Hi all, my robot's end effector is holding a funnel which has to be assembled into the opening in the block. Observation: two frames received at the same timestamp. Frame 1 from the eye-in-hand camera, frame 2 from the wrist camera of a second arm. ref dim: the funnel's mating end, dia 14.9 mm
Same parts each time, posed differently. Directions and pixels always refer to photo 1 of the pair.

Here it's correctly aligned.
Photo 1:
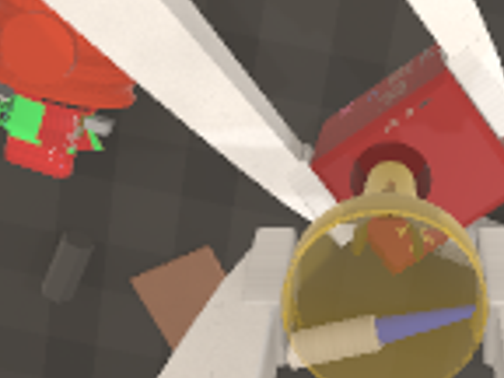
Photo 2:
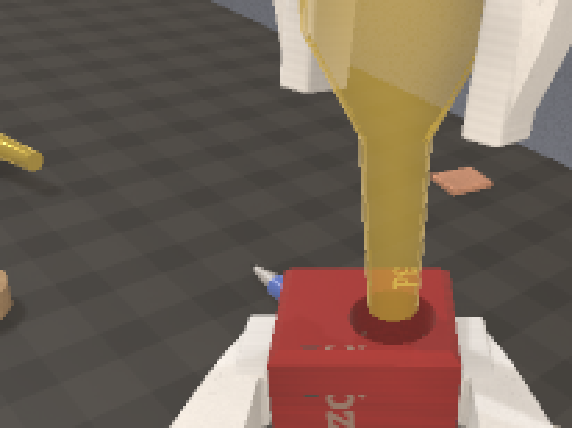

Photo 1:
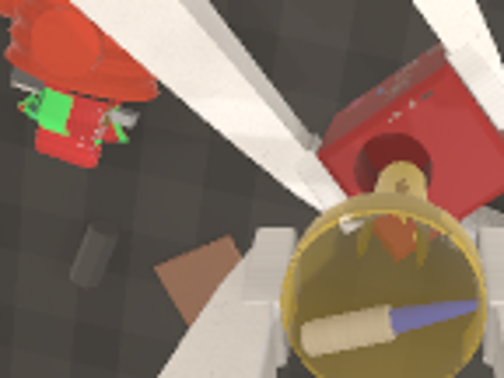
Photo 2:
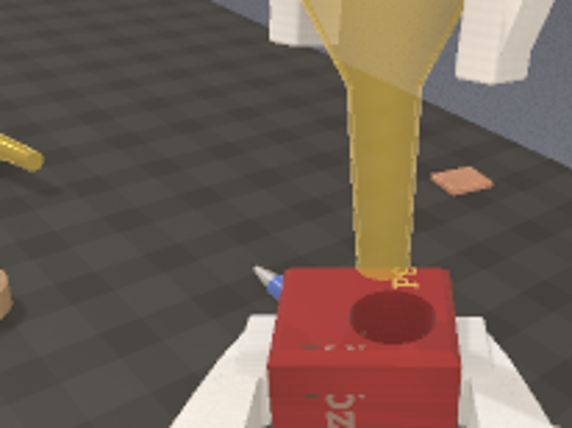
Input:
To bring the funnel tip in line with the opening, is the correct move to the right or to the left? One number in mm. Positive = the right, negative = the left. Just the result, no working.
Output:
-2.8
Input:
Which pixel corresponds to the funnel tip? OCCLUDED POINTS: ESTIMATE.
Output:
[401, 184]
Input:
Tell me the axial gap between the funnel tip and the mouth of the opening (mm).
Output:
13.4

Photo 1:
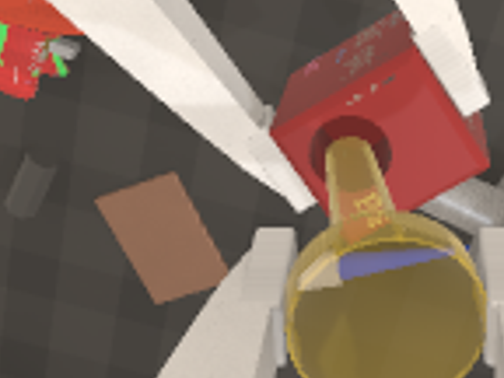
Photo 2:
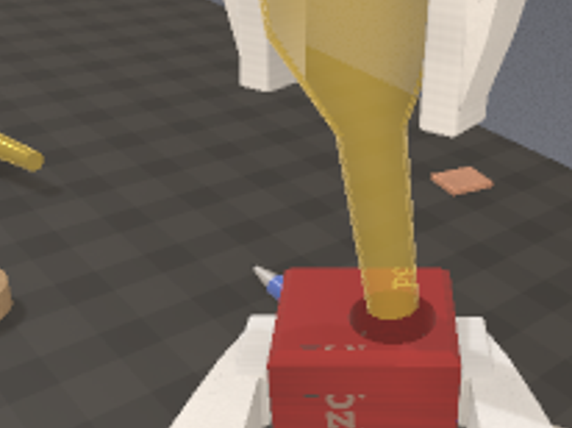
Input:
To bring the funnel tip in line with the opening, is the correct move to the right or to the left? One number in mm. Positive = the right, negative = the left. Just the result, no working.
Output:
0.0
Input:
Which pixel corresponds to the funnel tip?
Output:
[349, 159]
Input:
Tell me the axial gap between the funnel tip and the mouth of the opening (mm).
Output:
3.0

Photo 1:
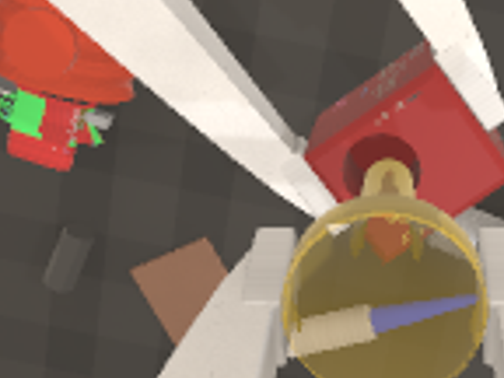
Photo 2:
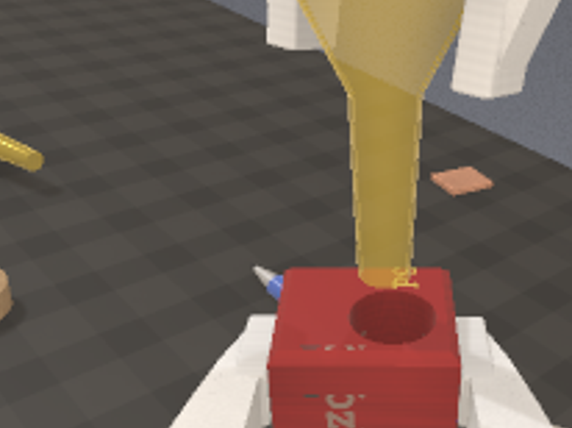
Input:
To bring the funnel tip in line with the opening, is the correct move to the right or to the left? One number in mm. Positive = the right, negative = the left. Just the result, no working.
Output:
-2.0
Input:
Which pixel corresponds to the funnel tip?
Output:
[388, 182]
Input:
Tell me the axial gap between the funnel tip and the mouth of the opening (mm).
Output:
11.9
